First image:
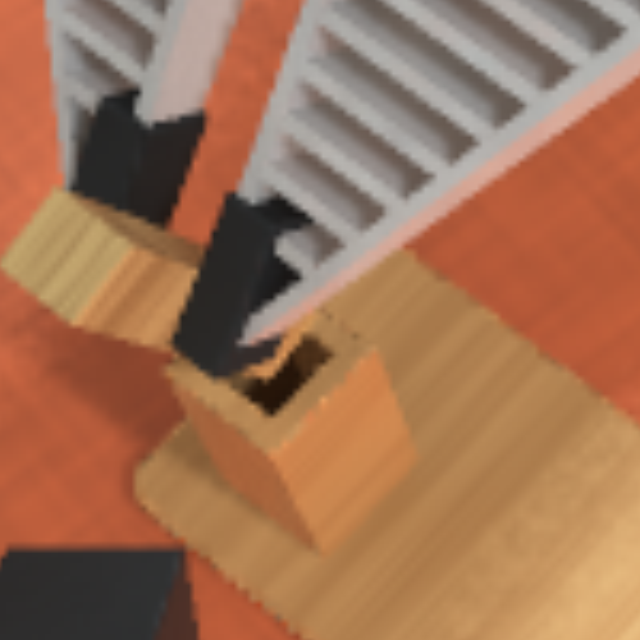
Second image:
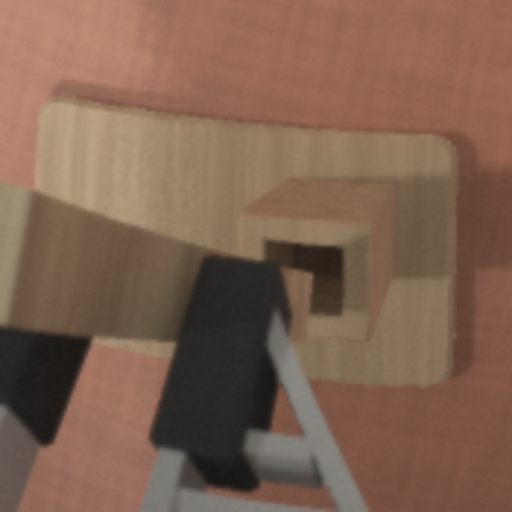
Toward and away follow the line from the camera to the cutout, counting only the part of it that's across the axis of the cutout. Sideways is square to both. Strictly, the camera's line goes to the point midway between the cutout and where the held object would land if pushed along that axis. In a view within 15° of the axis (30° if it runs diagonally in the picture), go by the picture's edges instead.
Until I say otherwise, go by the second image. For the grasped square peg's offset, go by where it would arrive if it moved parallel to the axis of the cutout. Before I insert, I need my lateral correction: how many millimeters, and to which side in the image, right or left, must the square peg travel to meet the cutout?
1.0 mm, right

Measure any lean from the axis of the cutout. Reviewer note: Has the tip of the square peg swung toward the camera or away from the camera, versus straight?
The tip has swung 12° away from the camera.

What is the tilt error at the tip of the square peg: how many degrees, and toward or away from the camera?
12° away from the camera

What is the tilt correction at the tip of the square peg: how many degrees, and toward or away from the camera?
12° toward the camera

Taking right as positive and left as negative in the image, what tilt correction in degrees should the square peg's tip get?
-16°

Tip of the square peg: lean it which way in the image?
Left

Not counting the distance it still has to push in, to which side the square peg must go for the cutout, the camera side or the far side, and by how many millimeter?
To the camera side, 1.1 mm.
